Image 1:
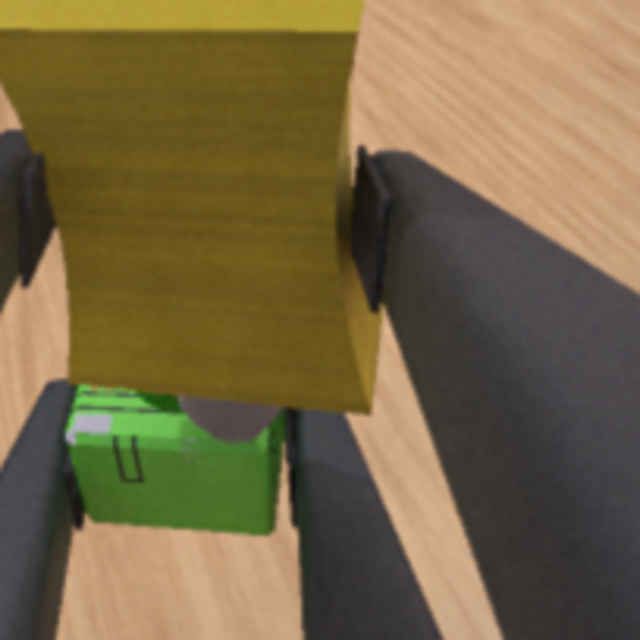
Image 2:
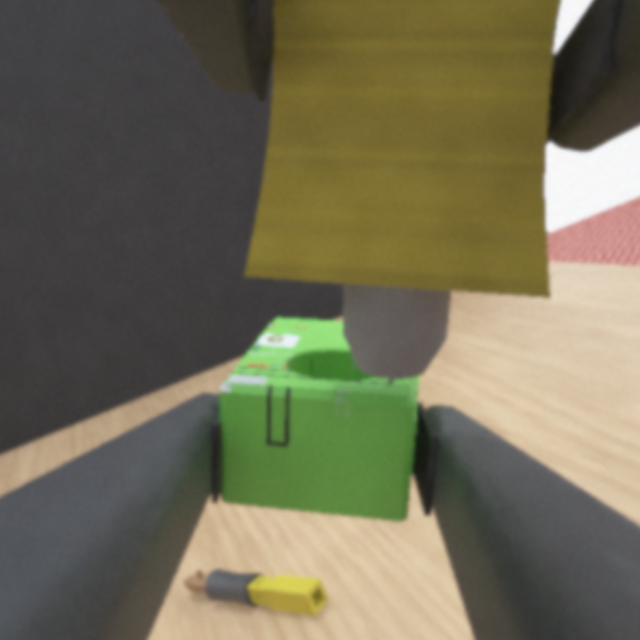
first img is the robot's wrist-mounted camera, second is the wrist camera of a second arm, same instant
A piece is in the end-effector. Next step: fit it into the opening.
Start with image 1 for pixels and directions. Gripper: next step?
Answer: Shift the piece 5.9 mm left and 13.0 mm farther from the camera. Then guide it straight in.
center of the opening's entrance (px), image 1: (187, 368)
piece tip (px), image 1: (235, 414)
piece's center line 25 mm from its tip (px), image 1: (217, 286)
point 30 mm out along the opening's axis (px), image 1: (160, 214)
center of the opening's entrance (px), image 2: (338, 363)
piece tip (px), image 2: (391, 367)
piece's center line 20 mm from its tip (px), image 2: (401, 227)
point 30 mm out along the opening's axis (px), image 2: (346, 169)
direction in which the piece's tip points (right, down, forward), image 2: [-0.01, 0.93, 0.38]
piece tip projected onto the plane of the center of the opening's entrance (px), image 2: (390, 390)
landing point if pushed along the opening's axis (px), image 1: (238, 430)
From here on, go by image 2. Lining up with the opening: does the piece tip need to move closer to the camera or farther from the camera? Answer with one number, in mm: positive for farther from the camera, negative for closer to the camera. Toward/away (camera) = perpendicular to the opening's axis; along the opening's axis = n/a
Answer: 11.8
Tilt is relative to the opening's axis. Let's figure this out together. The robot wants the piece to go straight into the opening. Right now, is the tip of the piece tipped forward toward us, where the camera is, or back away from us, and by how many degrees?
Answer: Back away from us, 1.9 degrees.
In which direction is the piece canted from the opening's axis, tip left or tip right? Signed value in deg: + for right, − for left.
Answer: -0.2
